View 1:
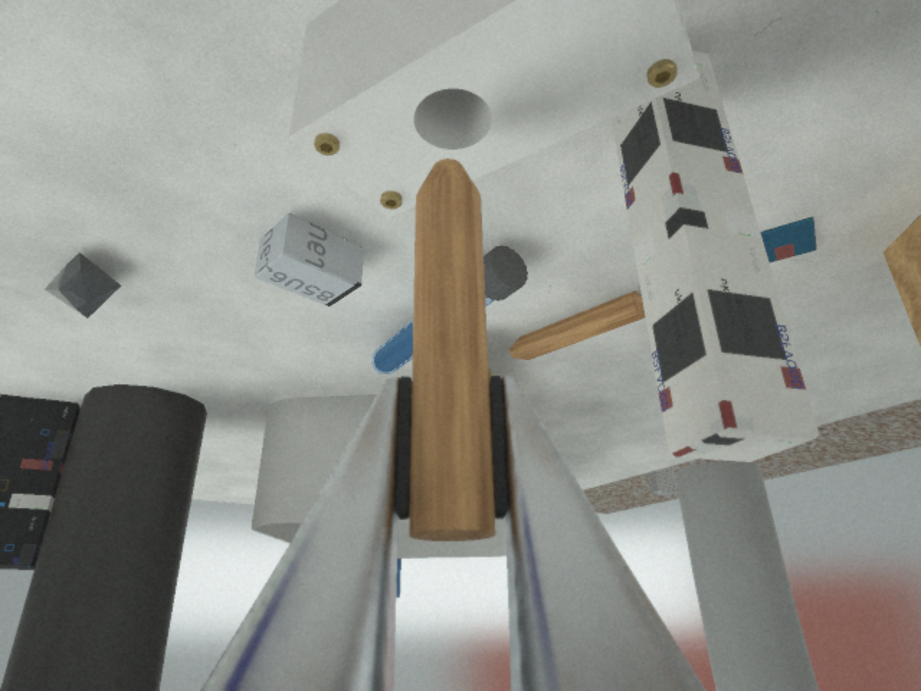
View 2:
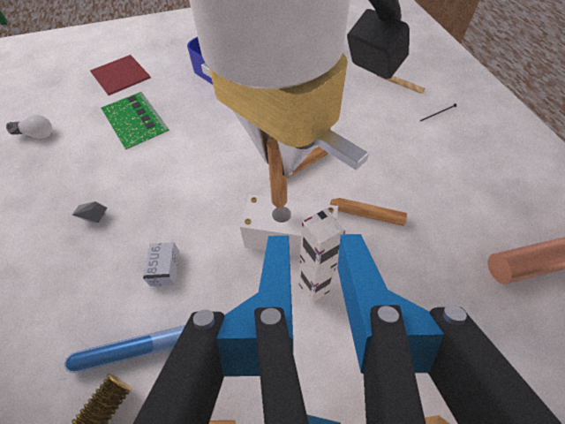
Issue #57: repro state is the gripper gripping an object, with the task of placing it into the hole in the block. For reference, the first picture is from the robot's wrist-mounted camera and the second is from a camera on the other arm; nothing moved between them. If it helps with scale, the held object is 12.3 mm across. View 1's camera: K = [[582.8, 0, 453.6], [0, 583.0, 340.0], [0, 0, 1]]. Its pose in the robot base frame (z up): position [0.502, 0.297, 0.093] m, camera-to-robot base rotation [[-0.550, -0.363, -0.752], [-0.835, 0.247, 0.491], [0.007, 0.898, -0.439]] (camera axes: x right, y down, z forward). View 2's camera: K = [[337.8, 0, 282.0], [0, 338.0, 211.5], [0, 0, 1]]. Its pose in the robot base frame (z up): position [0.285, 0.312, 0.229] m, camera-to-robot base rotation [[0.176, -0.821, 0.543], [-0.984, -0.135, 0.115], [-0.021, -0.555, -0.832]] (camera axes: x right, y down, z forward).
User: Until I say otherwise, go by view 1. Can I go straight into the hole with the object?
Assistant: Yes. It's lined up and straight, so guide it straight in.
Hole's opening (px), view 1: (452, 120)
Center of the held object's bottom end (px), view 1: (448, 169)
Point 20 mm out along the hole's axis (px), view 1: (453, 199)
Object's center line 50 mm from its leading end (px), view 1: (450, 417)
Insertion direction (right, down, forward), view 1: [-0.01, -0.90, 0.44]
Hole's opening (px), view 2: (281, 214)
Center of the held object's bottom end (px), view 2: (279, 205)
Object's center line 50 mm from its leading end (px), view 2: (277, 161)
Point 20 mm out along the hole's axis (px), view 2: (281, 199)
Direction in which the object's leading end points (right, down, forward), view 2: [0.02, 0.55, 0.83]
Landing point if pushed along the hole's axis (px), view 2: (280, 214)
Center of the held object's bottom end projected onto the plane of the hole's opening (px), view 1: (447, 124)
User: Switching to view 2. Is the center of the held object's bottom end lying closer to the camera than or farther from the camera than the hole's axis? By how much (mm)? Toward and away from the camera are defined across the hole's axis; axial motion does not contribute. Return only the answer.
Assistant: Farther, 0.2 mm
